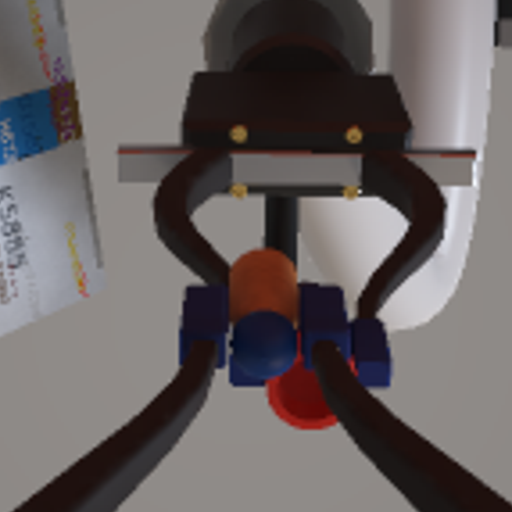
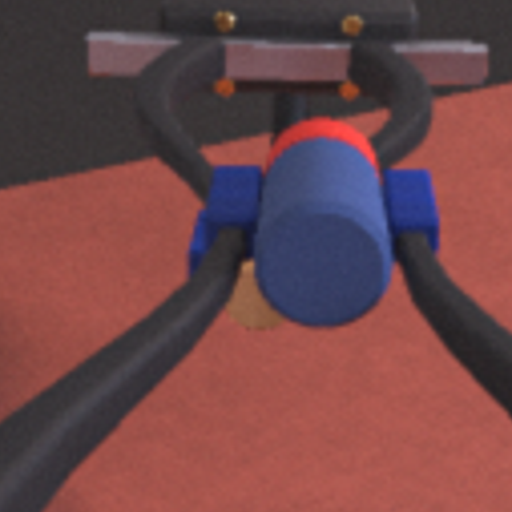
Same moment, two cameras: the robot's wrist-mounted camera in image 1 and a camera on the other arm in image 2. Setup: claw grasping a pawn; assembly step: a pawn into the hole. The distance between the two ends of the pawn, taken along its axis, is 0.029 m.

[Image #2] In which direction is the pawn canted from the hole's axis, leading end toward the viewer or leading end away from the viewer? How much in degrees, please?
Unclear from this view: probably between 10° toward and 20° away. A closer look or another angle would help.

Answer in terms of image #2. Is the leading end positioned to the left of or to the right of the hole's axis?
left

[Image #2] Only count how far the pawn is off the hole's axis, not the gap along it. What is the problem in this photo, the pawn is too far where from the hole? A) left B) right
A

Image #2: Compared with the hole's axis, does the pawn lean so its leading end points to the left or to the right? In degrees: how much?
Can't tell exactly from this view: somewhere between 24° left and 5° right. A closer look or another angle would help.

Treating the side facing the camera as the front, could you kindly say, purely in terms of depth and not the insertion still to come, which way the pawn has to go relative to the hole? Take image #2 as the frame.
Toward the front
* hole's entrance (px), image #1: (312, 389)
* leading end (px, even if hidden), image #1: (263, 278)
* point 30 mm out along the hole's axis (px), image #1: (320, 472)
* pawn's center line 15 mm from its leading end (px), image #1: (263, 317)
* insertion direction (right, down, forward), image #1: [0.02, -0.37, 0.93]
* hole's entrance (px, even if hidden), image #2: (321, 172)
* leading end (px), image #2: (258, 300)
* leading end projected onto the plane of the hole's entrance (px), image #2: (258, 306)
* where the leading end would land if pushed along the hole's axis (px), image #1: (263, 273)
